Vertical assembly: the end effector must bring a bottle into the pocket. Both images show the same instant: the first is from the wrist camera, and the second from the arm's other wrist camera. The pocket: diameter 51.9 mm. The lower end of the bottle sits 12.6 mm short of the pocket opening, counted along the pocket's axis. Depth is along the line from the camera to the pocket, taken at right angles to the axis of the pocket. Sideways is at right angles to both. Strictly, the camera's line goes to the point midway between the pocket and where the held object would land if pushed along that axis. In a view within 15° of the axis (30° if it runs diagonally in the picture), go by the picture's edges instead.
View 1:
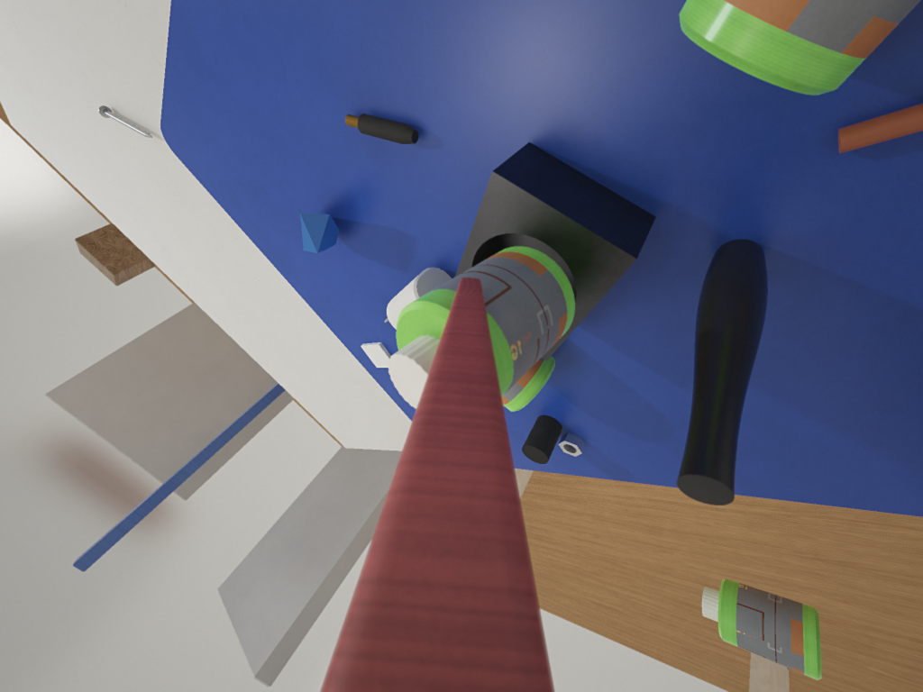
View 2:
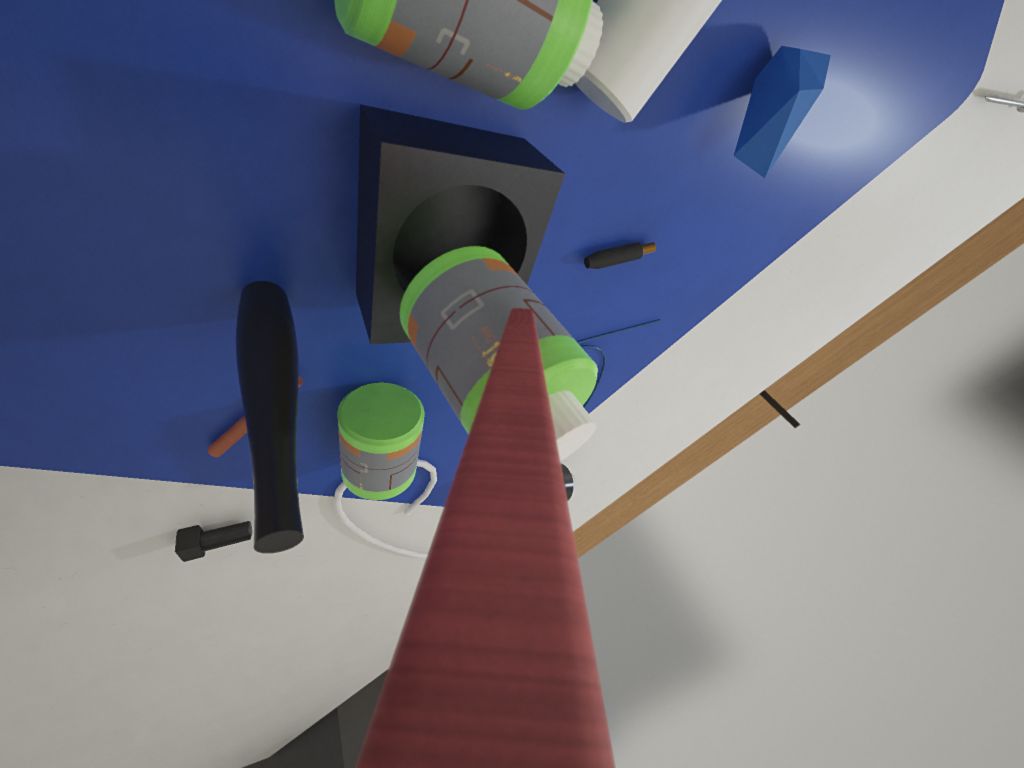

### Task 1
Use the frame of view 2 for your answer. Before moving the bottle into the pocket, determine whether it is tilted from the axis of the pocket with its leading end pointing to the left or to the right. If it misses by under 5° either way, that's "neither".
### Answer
left

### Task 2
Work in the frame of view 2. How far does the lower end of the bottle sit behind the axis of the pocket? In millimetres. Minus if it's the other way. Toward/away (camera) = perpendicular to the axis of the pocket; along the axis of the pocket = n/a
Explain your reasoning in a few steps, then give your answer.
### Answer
View 2: leading end at (455, 296), pocket at (463, 256)
View 1: leading end at (528, 295), pocket at (520, 285)
Let g be the gap along the axis, d the offset away from view 2's camera, and s the offset to the right in view 2
s ≈ -10.1 mm
In view 2 it looks 9.9 mm out along the axis: 0.58 g + 0.81 d + 0.04 s = 9.9
In view 1 it looks 1.4 mm out along the axis: 0.67 g - 0.55 d + 0.5 s = 1.4
Solving: g = 12.6 mm, d = 3.7 mm
Final answer: +3.7

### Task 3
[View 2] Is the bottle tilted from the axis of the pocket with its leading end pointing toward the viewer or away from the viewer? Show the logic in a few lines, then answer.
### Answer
If it were straight, the bottle would be seen about 40° from end-on
It's seen about 49° from end-on
Its back end leans 49 - 40 = 9° away from the viewer, so its leading end points toward the viewer
Final answer: toward
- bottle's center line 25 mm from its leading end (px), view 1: (493, 322)
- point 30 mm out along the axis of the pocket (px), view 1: (490, 325)
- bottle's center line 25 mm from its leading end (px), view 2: (489, 343)
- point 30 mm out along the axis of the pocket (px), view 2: (493, 304)
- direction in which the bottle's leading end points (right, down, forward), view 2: [-0.53, -0.73, 0.44]
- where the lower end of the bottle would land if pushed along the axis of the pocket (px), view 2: (444, 277)
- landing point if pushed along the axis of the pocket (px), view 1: (539, 279)

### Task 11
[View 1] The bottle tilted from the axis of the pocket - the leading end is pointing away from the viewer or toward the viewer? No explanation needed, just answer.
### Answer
away

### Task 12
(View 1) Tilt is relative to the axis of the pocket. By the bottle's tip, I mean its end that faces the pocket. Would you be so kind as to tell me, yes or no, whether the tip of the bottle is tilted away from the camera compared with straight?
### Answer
Yes
